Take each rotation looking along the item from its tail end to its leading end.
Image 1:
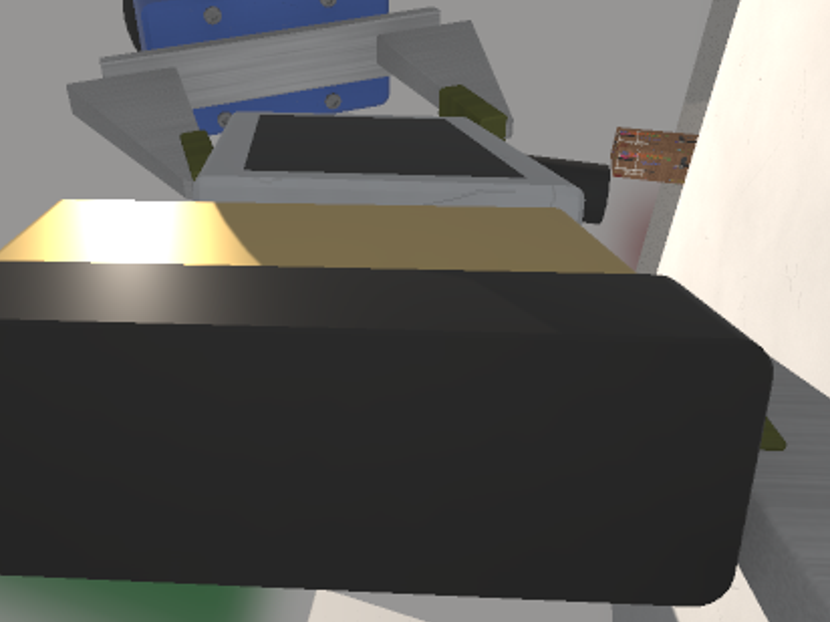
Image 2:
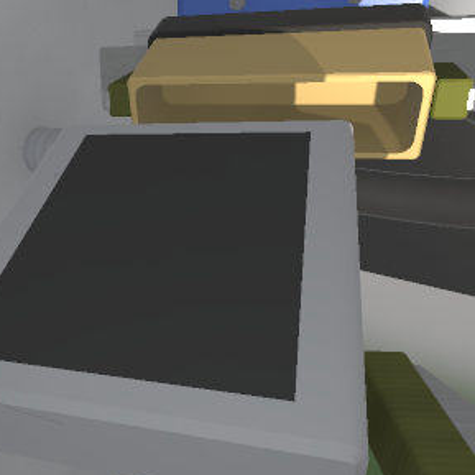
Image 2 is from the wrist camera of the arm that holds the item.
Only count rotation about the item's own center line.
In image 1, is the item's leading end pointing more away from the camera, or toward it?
toward

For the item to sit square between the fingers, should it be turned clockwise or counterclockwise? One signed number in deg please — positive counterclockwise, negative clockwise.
-9
